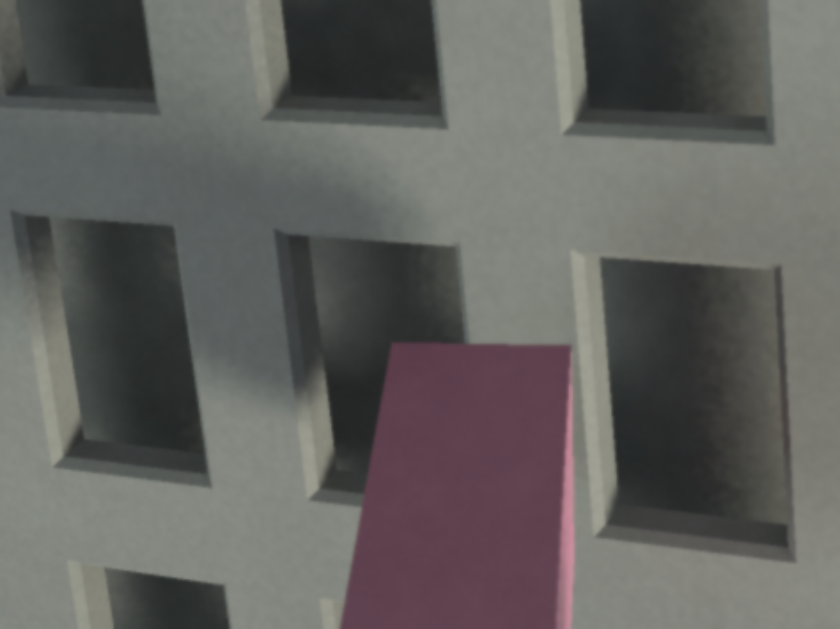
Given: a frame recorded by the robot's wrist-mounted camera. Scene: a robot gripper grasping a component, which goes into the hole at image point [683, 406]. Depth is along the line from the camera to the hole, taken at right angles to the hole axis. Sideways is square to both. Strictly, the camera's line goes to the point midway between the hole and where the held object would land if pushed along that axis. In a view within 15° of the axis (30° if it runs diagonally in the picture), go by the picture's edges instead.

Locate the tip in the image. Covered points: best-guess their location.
(487, 443)
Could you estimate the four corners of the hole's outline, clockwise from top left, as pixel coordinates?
(580, 259), (771, 273), (786, 553), (602, 529)
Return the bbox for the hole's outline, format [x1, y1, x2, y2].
[580, 259, 786, 553]
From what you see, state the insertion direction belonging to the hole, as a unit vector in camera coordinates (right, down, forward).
[0.34, -0.26, 0.91]
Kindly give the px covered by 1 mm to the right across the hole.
14.4
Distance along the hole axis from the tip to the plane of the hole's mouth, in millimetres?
8 mm
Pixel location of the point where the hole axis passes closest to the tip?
(647, 463)
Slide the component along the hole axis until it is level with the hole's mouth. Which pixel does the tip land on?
(530, 389)
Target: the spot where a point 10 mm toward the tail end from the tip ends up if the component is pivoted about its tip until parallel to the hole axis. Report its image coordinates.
(426, 519)
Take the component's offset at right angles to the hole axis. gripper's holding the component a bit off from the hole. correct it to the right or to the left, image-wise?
to the right
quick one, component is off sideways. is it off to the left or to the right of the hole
to the left
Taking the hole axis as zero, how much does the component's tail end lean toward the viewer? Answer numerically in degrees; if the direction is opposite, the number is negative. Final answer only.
-3
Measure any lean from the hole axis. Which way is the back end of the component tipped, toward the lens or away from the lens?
Away from the lens
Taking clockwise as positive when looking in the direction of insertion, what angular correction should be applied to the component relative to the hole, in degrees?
-7°
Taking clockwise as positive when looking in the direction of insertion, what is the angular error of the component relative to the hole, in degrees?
7°
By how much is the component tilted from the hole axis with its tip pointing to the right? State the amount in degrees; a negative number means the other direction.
-22
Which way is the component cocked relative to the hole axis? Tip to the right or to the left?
left
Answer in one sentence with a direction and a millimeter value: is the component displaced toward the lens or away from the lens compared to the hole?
It is displaced 7 mm away from the lens.
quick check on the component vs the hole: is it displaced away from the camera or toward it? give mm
away from the camera, 7 mm
